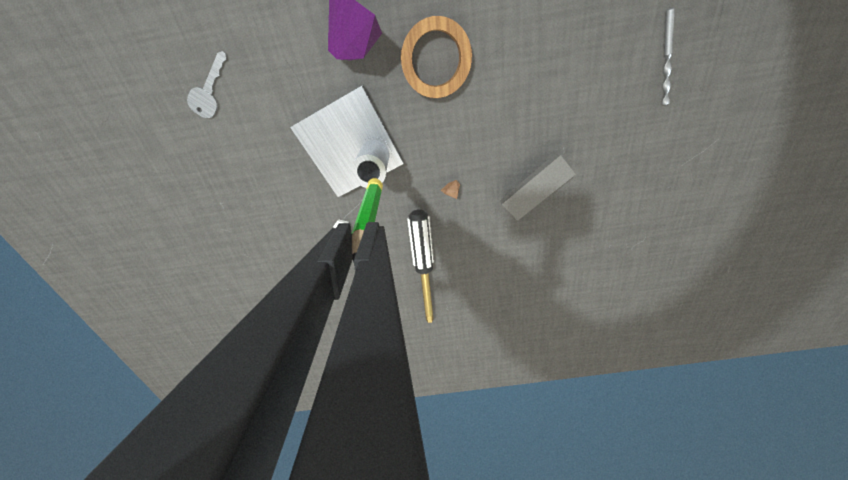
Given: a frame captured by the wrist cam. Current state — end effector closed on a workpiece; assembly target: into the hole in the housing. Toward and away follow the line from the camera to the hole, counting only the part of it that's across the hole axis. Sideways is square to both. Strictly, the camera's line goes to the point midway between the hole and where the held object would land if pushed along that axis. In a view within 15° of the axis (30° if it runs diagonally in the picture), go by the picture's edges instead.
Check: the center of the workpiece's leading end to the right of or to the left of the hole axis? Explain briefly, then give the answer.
Leading end at (375, 185), hole at (368, 171)
Gap along the axis ≈ 15.6 mm
Pushed straight in, it lands at (377, 177)
Its miss has a component of 10.2 px to the right
Scale that way ≈ 1.41 px/mm
Offset = 10.2 / 1.41 = 7.2 mm
So: Right
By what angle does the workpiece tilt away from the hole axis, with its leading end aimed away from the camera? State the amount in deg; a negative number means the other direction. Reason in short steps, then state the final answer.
If it were straight, the workpiece would be seen about 21° from end-on
It's seen about 21° from end-on
Its rear end leans 21 - 21 = 0°
So: 0
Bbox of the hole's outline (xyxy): [357, 160, 380, 182]
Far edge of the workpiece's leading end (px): (373, 190)
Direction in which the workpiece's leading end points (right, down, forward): [-0.03, -0.51, 0.86]
